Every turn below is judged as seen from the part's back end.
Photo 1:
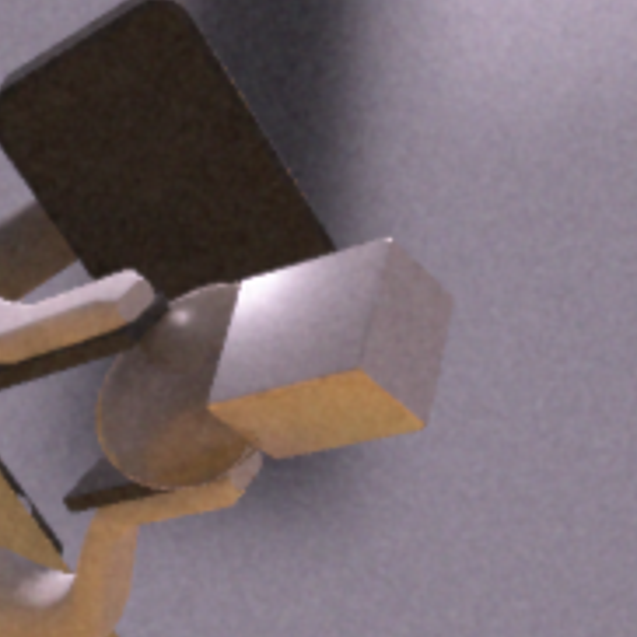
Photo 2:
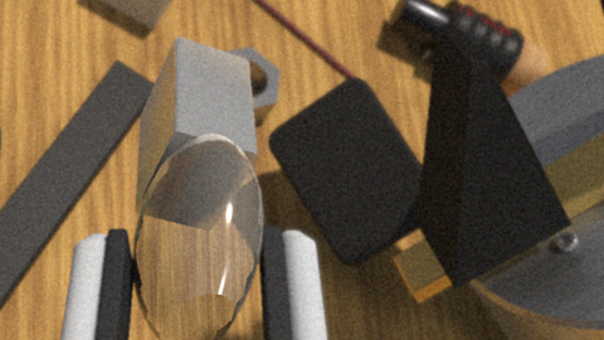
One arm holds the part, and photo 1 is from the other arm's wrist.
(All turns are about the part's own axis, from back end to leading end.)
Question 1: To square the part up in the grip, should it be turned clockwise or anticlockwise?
anticlockwise
